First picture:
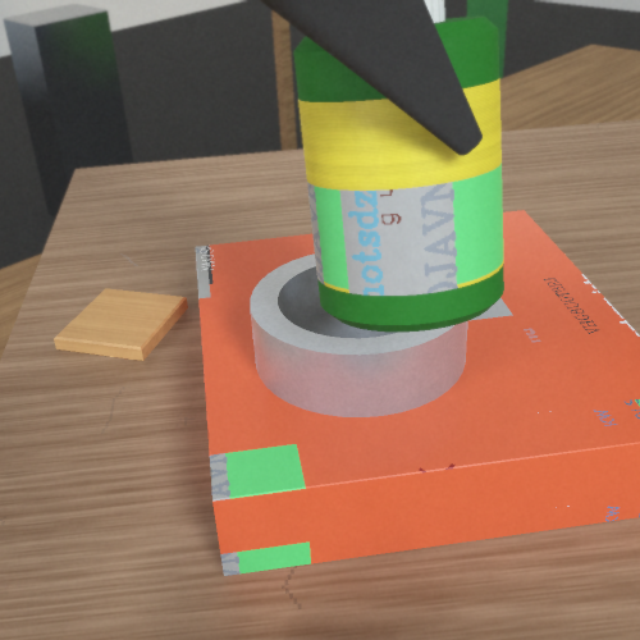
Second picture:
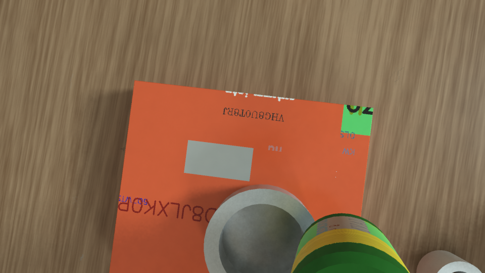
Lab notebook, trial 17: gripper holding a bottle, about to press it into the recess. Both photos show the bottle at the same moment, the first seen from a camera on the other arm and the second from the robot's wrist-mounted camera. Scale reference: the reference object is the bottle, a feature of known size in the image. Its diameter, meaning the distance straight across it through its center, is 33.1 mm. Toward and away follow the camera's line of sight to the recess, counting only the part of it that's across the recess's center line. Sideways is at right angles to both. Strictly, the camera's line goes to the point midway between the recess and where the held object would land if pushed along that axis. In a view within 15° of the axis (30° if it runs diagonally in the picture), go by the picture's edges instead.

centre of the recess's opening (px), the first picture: [358, 295]
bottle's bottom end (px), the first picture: [411, 303]
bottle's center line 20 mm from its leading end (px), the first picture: [404, 194]
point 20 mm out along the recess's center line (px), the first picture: [356, 211]
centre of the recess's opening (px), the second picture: [262, 247]
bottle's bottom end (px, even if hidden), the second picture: [344, 258]
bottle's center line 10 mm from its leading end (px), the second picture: [345, 268]
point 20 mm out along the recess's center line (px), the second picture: [262, 265]
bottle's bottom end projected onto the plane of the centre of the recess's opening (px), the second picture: [335, 246]
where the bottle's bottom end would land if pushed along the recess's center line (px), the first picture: [410, 364]
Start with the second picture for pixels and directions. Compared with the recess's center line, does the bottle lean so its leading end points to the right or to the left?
right
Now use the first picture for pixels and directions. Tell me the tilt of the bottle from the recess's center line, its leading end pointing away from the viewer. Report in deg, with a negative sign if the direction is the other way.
-10
